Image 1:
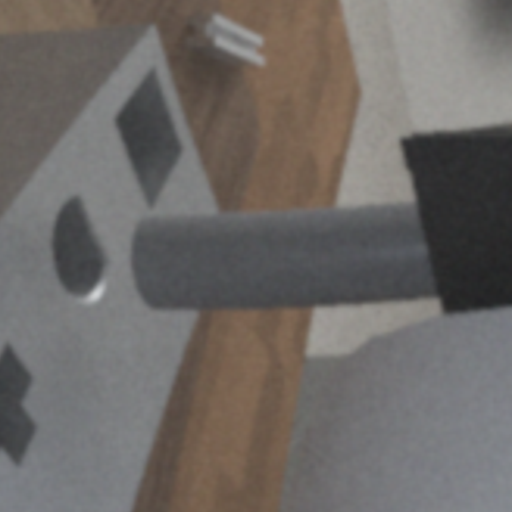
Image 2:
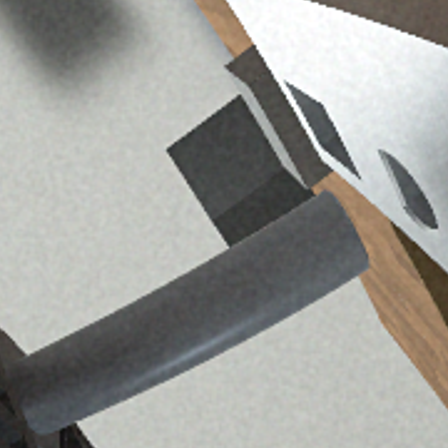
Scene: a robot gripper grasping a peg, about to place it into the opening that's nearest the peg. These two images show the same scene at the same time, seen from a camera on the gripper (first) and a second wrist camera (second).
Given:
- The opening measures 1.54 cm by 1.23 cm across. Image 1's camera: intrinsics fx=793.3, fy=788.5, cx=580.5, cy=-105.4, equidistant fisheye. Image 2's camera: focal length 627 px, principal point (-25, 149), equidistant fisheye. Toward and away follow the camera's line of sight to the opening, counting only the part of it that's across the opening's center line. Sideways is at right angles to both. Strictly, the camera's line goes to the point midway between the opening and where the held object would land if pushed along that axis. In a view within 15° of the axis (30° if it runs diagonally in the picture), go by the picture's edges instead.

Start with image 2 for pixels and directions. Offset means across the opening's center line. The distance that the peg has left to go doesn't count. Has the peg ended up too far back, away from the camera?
No

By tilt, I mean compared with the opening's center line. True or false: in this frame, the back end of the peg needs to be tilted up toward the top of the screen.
False

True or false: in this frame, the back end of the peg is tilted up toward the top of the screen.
True

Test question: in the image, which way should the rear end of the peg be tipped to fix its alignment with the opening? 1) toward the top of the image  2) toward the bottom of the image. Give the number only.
2

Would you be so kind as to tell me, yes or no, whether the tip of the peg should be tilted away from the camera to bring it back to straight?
Yes

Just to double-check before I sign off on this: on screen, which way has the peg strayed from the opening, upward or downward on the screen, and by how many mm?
Upward, 1 mm

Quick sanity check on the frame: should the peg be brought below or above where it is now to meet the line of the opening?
Below
